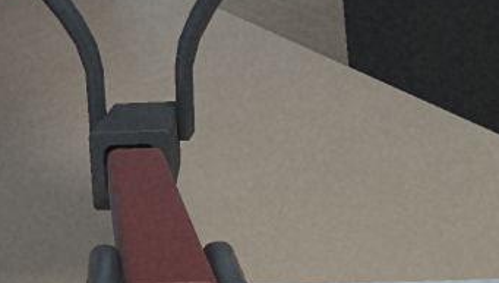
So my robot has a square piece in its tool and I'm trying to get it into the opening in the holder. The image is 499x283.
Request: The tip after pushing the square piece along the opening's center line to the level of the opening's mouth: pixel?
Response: (141, 164)

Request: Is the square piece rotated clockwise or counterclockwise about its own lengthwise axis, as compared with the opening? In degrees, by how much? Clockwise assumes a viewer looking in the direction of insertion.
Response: clockwise, 1.7°

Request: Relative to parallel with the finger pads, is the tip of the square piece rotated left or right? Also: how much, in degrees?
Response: left, 2.4°

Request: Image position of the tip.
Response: (136, 175)

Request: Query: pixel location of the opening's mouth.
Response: (130, 171)

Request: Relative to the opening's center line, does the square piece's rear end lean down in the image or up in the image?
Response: down

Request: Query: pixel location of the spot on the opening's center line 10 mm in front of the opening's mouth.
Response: (126, 181)

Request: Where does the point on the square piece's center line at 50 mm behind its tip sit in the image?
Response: (157, 258)

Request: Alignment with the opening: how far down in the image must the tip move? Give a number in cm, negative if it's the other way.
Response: +0.2

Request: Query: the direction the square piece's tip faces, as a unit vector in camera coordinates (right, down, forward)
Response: [-0.08, -0.32, 0.94]

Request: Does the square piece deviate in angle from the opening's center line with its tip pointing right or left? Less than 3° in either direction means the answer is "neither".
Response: left

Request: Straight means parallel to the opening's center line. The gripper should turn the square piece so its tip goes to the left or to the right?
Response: So the tip goes to the right.

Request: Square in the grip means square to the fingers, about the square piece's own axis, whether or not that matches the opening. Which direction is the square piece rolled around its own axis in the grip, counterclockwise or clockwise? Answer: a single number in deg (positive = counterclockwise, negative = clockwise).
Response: 0.0

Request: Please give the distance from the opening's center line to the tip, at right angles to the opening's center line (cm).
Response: 0.3 cm
